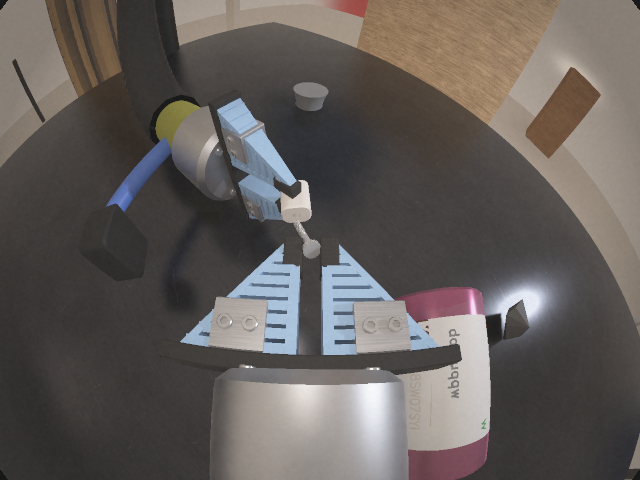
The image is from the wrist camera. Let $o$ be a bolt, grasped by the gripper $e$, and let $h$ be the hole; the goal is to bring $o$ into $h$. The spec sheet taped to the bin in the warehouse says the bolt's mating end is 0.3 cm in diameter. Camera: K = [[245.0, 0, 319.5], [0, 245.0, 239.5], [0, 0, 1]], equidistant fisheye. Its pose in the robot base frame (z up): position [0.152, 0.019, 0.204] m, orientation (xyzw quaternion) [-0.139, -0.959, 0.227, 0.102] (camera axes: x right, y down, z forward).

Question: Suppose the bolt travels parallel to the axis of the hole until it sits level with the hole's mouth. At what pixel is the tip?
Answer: (295, 207)

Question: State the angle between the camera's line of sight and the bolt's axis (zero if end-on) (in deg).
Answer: 29.0

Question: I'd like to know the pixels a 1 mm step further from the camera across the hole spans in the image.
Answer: 1.2

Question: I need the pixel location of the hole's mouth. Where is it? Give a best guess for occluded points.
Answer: (296, 215)

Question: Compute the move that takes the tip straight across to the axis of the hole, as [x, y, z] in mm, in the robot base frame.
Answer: [-0.8, 0.6, -6.2]

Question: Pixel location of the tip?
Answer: (296, 223)

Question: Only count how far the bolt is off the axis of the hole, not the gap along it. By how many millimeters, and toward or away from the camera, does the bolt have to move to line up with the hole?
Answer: 6.3 mm away from the camera.

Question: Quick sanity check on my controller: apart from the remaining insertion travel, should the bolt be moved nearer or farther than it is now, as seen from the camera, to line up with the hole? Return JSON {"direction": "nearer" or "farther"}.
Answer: {"direction": "farther"}

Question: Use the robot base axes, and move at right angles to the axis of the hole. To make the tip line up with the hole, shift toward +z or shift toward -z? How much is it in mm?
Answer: 6.2 mm -z

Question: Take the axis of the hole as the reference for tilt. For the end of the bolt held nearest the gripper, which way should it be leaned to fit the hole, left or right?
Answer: left

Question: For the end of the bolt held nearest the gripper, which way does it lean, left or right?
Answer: right

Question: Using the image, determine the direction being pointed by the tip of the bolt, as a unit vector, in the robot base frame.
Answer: [-0.01, -0.84, -0.54]

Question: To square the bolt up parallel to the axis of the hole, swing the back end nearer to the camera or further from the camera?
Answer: Further
